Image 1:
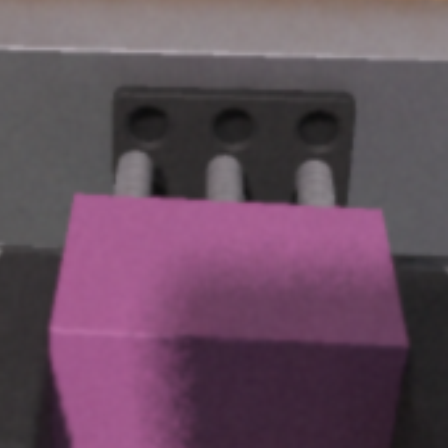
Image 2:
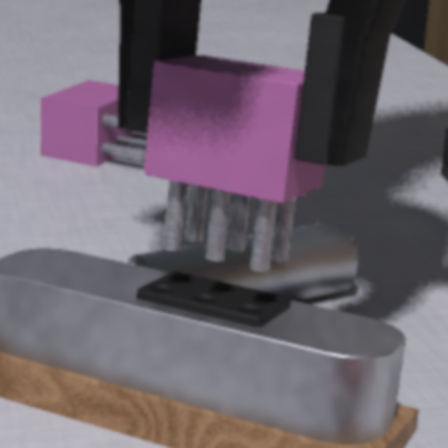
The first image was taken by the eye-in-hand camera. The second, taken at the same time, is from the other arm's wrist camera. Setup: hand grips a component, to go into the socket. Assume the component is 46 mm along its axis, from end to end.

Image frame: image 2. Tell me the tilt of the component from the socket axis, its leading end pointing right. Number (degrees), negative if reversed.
0

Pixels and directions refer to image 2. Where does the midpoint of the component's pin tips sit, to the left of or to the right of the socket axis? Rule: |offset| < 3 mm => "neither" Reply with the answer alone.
neither

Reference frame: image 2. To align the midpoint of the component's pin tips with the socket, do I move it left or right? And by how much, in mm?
left, 1.7 mm

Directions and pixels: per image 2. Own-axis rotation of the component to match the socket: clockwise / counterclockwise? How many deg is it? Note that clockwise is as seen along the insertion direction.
counterclockwise, 1°

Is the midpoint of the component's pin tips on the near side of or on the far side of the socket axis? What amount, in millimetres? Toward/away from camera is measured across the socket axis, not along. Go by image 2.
far side, 0.2 mm
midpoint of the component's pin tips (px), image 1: (222, 209)
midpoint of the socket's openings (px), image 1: (231, 166)
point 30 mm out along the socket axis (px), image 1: (235, 285)
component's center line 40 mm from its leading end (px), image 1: (222, 394)
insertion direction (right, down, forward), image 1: [0.01, -0.52, 0.86]
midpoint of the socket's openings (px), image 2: (214, 293)
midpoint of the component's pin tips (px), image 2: (225, 253)
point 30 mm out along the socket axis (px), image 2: (226, 176)
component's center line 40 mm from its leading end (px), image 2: (243, 94)
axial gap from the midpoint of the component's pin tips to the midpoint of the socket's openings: 10.5 mm
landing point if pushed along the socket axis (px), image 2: (221, 293)
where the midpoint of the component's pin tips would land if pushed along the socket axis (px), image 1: (221, 171)

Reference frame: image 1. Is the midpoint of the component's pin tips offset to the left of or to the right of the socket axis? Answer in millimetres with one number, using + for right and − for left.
-1.5

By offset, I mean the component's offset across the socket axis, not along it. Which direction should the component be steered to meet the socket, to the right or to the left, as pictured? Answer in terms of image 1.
It should be steered to the right.
